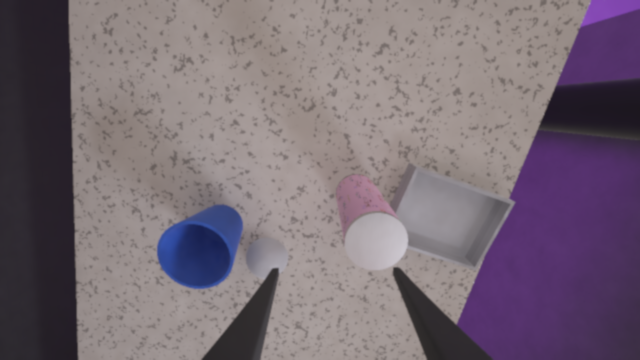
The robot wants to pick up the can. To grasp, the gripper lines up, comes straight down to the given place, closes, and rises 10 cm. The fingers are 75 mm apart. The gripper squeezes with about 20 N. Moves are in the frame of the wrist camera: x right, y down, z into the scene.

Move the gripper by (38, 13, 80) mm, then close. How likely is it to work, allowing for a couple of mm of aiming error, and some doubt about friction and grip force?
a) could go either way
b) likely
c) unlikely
c

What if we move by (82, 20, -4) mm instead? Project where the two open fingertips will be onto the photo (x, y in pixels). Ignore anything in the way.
(405, 304) and (522, 304)

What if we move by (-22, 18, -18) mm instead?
(236, 311) and (363, 311)
